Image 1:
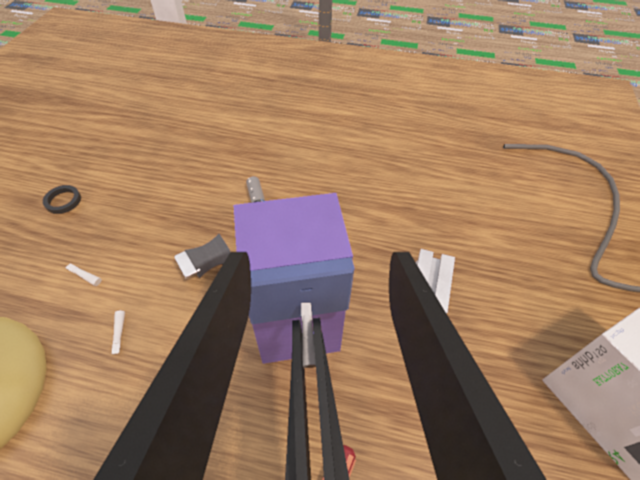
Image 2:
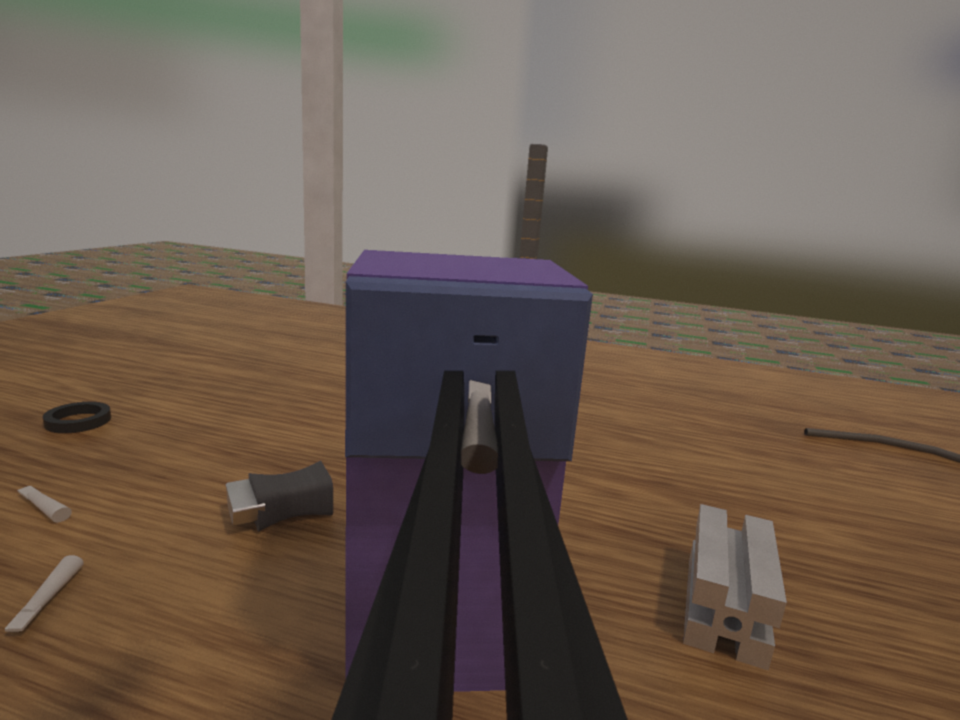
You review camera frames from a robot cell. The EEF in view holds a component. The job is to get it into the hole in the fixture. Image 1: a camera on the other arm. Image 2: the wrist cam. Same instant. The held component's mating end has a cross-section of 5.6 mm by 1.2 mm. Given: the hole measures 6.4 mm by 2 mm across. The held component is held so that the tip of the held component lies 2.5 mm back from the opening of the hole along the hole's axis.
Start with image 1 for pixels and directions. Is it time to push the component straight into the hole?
Not yet. Tilt the component's back end 5 deg to the right and 4 deg nearer to the camera, pivoting on its leading end. Roll it 10 deg anticlockwise, as seen from its back end. Shift the component 1.8 mm to the right and 11.3 mm nearer to the camera. Then guide it straight in.

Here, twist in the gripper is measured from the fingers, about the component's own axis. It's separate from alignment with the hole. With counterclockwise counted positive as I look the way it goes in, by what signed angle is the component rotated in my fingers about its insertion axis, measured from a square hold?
-15°

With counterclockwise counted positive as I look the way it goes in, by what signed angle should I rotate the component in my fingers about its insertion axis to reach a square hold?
15°

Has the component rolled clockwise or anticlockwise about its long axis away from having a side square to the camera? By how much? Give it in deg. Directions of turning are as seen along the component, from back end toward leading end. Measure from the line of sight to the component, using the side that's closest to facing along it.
Unclear from this view: probably between 20 deg clockwise and 28 deg anticlockwise. I'd look again from closer, or from another side.
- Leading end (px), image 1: [305, 303]
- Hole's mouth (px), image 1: [306, 289]
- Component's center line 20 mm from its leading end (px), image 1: [307, 335]
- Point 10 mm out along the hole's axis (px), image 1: [309, 305]
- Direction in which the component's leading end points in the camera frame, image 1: [-0.08, -0.84, 0.54]
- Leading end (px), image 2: [479, 384]
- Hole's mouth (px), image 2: [485, 340]
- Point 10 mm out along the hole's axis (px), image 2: [489, 351]
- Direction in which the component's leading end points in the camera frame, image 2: [0.00, -0.36, 0.93]
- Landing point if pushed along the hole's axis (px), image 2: [478, 381]
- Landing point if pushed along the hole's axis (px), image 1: [305, 299]
